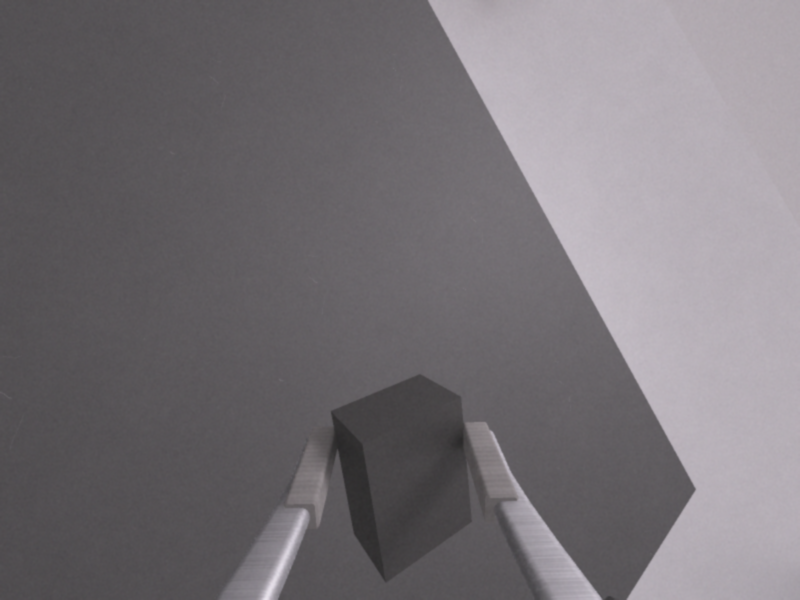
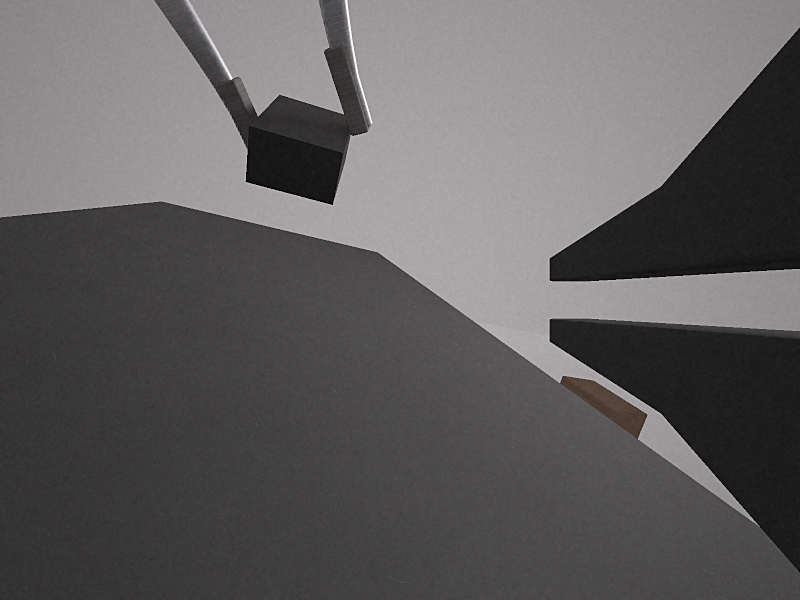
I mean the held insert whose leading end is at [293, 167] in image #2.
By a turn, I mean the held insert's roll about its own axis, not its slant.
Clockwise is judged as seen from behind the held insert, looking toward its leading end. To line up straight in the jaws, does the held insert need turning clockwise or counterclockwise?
clockwise
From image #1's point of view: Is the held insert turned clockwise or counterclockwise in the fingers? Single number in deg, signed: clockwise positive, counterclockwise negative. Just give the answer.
-31.8
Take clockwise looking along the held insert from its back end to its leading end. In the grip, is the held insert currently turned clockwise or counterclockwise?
counterclockwise
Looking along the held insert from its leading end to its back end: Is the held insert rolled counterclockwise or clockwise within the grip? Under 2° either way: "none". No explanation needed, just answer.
clockwise
